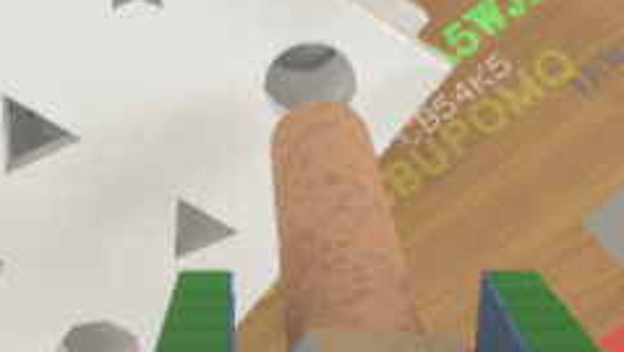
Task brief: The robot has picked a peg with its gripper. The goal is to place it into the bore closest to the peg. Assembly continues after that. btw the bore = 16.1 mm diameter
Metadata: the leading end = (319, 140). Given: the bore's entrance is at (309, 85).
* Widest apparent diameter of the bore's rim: 93 px
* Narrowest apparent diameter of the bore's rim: 83 px
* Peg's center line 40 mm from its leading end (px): (345, 290)
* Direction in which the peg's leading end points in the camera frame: [0.00, -0.48, 0.88]
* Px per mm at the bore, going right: 5.8
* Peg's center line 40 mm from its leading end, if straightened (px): (344, 290)
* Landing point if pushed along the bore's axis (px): (310, 85)
